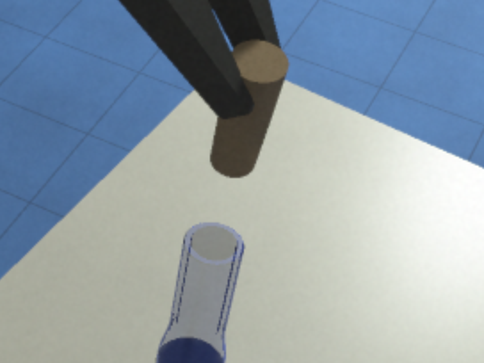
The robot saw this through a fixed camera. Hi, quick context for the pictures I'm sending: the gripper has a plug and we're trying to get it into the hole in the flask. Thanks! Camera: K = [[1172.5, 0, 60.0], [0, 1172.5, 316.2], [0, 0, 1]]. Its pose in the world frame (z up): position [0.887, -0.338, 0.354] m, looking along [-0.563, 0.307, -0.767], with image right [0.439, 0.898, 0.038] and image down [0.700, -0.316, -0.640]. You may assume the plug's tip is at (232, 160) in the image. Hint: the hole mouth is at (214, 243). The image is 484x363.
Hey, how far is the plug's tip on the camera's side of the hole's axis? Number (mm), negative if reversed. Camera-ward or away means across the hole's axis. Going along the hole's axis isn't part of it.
1
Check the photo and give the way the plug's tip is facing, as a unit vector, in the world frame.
[-0.11, 0.04, -0.99]
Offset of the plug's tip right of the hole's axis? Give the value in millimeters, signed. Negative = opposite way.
1
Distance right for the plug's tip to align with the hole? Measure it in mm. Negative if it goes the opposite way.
-1
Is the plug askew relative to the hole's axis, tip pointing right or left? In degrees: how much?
left, 3 degrees
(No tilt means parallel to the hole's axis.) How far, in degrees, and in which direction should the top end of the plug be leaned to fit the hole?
3° to the left
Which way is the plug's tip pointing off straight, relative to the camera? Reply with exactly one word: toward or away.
away
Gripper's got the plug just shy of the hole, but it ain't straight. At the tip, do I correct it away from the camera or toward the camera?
Toward
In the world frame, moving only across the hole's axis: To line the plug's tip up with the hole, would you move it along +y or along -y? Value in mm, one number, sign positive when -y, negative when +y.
0
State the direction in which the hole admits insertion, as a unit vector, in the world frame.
[0.00, 0.00, -1.00]
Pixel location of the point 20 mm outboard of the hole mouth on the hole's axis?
(223, 195)
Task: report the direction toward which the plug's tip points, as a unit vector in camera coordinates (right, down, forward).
[-0.05, 0.54, 0.84]
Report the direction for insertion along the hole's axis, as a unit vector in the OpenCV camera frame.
[-0.04, 0.64, 0.77]
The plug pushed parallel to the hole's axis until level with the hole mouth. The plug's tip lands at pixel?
(215, 244)
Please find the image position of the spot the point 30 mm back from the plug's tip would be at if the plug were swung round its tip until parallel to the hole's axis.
(250, 74)
